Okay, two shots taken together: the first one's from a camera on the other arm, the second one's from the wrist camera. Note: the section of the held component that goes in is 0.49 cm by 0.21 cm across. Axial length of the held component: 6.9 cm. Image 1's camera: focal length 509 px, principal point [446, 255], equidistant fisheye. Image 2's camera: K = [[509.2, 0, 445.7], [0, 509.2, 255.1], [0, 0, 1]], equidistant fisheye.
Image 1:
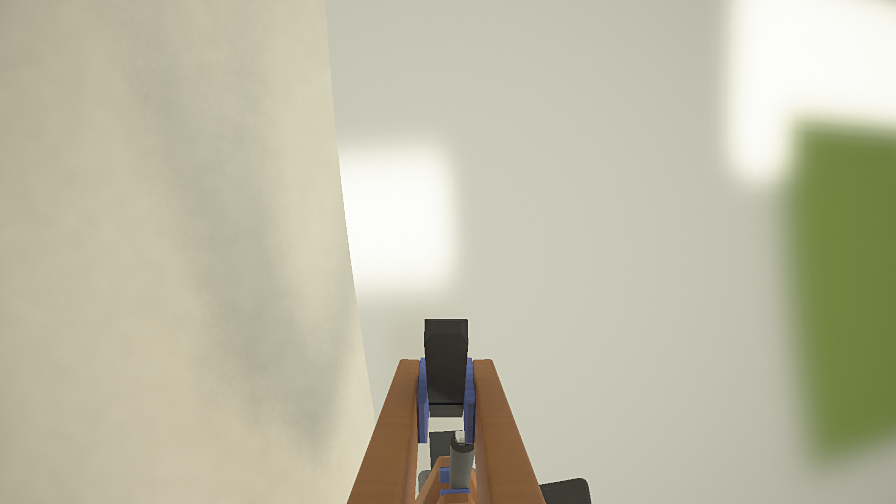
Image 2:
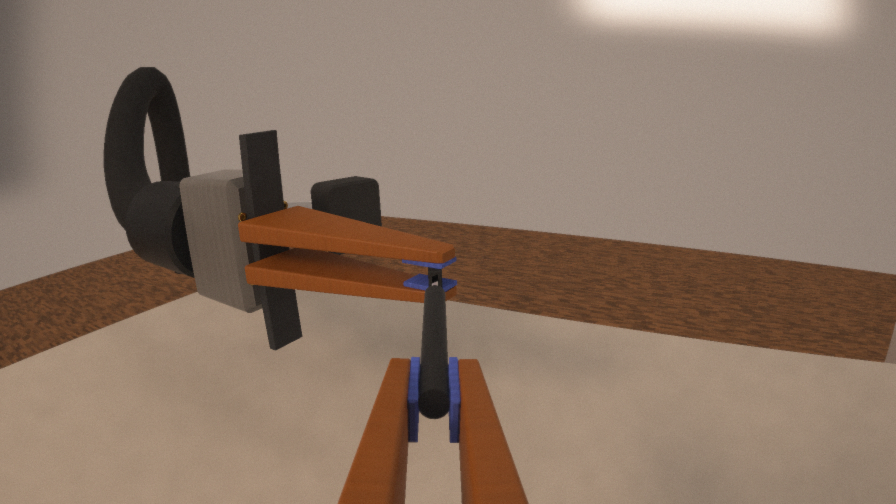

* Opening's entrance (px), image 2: [435, 281]
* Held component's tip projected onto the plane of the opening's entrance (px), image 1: [467, 407]
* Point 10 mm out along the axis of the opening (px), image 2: [435, 290]
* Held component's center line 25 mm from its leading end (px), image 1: [461, 458]
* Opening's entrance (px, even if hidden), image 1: [446, 408]
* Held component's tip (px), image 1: [464, 433]
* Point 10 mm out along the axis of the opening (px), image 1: [446, 422]
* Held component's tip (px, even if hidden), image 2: [435, 287]
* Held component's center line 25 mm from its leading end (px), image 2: [434, 318]
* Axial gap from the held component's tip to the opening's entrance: 20.5 mm
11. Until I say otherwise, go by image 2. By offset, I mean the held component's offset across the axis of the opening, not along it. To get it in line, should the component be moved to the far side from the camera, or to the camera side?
To the far side from the camera, 5.1 mm.
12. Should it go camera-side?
No.
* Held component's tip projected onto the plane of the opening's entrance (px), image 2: [435, 268]
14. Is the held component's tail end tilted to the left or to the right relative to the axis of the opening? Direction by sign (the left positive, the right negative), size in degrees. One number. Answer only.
-0.1
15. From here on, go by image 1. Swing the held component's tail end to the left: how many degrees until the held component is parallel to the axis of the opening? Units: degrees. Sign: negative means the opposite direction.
0.0
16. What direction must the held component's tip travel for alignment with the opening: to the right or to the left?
Left
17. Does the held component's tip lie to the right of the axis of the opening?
Yes
